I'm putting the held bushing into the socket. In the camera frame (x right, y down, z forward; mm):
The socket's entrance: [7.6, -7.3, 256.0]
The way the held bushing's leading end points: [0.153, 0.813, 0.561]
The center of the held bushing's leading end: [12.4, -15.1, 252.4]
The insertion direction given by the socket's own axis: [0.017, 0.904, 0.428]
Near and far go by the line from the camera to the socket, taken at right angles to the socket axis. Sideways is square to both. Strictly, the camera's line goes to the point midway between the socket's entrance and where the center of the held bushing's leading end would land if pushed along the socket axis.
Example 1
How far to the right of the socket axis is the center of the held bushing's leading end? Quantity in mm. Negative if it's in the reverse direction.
+5
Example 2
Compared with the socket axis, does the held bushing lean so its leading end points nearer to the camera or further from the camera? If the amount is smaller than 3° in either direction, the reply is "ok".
Further
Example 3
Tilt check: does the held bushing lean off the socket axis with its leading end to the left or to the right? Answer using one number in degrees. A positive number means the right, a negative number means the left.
+7.5
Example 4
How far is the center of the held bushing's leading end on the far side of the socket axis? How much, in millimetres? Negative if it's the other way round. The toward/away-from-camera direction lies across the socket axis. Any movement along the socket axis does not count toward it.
0
